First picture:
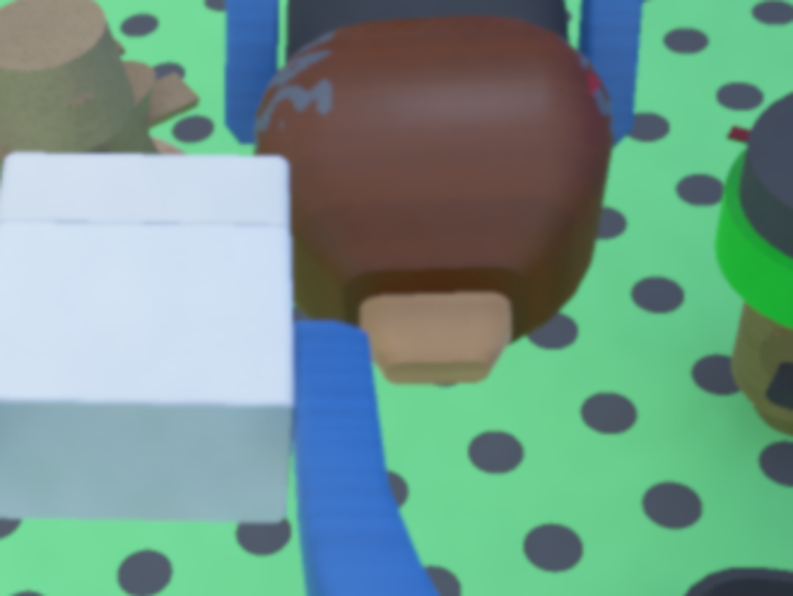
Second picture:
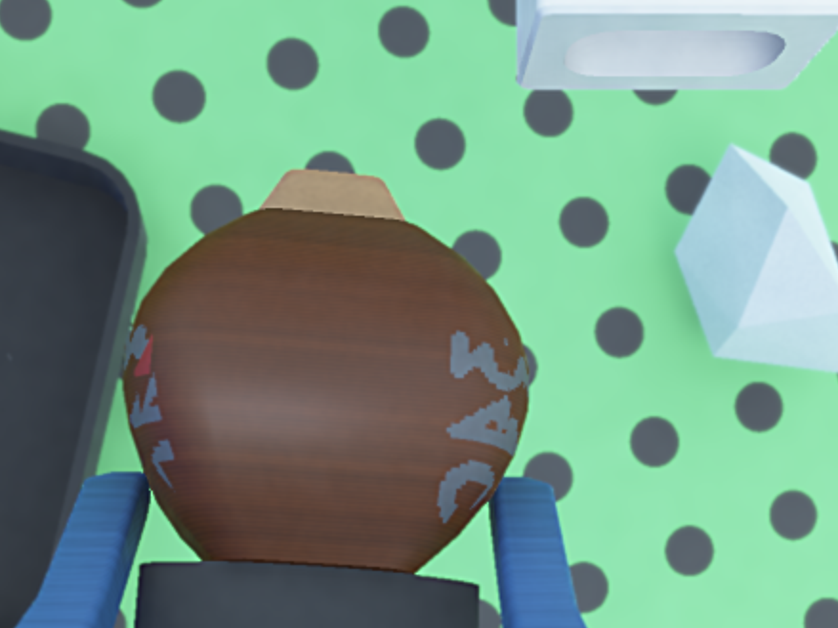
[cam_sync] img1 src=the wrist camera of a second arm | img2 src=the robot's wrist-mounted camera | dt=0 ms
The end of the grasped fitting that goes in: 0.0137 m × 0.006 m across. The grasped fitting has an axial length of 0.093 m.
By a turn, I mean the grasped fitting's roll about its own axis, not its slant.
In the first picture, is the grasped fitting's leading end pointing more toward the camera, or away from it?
Toward

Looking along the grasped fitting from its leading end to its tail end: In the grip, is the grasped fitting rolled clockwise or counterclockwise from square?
Counterclockwise

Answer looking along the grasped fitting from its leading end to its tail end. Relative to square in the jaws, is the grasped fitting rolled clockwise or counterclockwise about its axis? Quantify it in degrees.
7° counterclockwise
